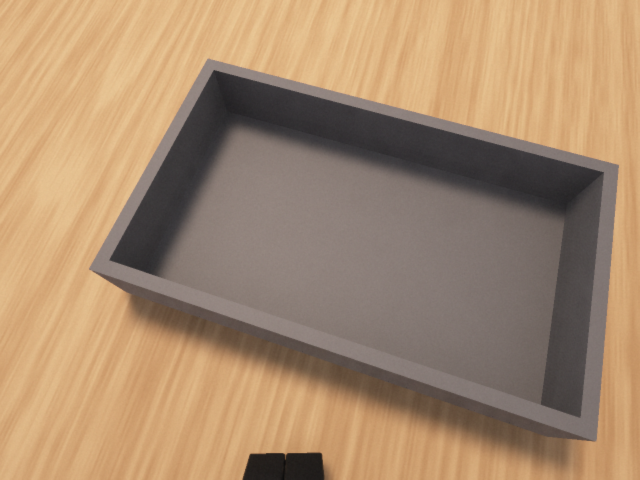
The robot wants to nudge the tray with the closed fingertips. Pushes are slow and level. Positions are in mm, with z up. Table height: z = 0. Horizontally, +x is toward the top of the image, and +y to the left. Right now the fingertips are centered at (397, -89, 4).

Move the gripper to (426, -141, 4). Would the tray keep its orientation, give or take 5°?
No.
